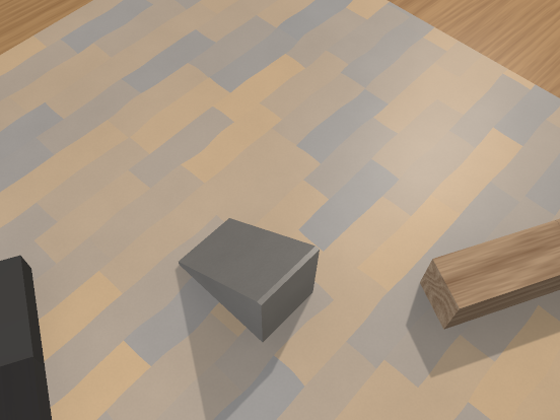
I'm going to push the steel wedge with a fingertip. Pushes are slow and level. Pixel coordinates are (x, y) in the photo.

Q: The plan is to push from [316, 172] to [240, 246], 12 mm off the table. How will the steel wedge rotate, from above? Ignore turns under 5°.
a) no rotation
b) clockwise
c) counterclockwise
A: c
